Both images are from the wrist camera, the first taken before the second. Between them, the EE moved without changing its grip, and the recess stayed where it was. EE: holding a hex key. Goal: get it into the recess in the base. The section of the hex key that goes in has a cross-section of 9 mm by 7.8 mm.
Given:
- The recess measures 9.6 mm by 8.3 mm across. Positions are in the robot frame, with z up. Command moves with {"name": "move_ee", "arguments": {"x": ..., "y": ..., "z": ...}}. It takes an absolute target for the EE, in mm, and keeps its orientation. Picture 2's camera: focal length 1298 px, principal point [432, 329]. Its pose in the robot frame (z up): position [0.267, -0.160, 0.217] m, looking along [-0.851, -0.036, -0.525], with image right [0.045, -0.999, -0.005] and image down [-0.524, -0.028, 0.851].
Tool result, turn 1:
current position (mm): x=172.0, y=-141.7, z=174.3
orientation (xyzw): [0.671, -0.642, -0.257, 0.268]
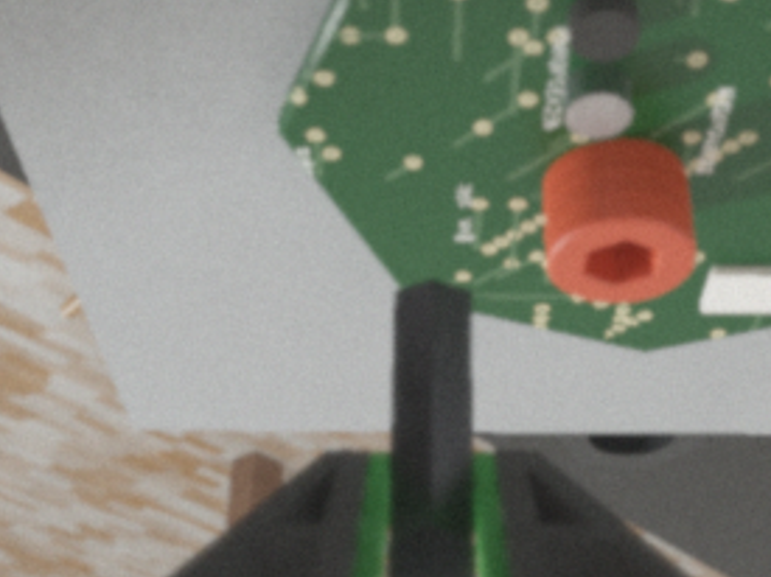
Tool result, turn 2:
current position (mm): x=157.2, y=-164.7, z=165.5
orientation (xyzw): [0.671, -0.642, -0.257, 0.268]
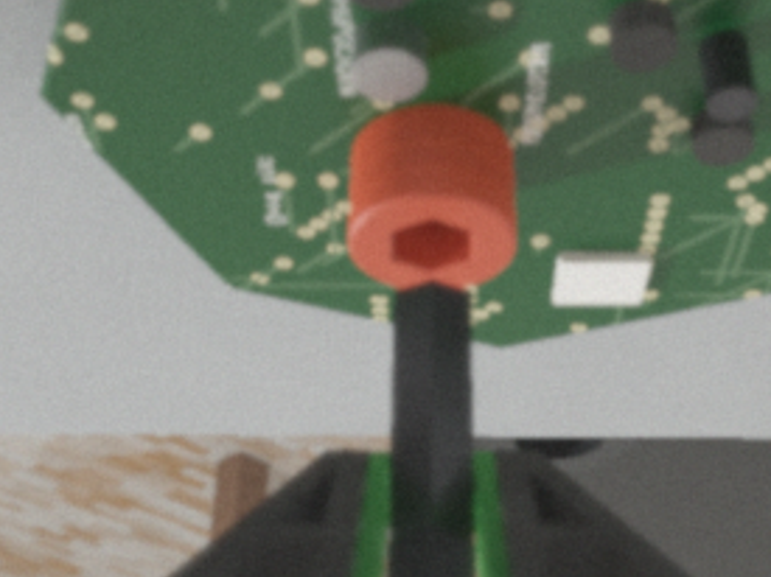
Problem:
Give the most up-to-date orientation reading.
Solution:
[0.671, -0.642, -0.257, 0.268]
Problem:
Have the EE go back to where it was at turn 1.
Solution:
{"name": "move_ee", "arguments": {"x": 172.0, "y": -141.7, "z": 174.3}}
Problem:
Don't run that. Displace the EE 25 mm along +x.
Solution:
{"name": "move_ee", "arguments": {"x": 182.2, "y": -164.7, "z": 165.5}}
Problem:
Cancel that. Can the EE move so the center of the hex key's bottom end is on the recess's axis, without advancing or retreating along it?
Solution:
{"name": "move_ee", "arguments": {"x": 157.2, "y": -164.6, "z": 165.5}}
